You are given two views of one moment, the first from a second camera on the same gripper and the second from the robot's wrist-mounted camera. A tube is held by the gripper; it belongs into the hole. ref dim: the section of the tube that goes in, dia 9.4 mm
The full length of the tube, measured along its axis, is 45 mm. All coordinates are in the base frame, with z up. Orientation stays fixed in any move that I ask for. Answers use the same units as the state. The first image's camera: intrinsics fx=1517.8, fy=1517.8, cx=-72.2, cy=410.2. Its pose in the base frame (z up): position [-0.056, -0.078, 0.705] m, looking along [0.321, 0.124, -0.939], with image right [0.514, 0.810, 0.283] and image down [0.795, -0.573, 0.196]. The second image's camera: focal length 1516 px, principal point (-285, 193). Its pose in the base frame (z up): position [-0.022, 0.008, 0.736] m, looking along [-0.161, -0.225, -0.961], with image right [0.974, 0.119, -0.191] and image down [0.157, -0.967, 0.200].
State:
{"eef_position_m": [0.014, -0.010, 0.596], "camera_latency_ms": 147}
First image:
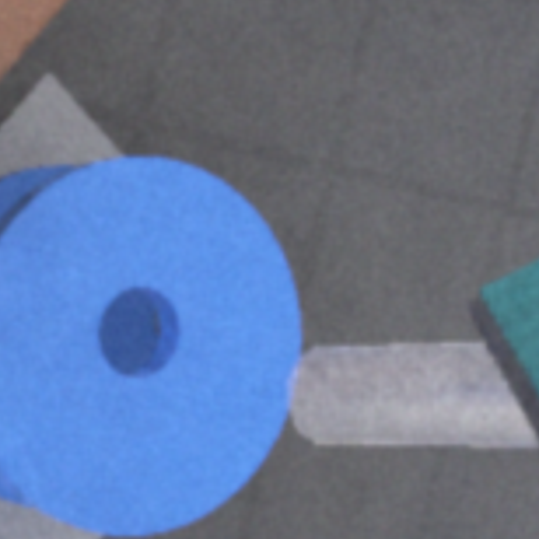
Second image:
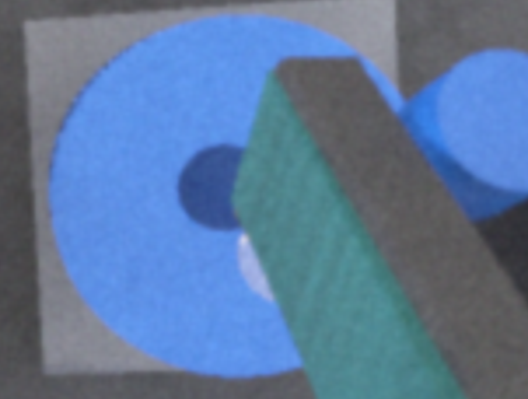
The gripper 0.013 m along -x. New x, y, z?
[0.001, -0.010, 0.596]

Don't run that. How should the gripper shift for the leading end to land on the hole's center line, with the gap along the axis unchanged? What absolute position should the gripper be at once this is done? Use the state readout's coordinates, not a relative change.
[0.012, -0.005, 0.595]
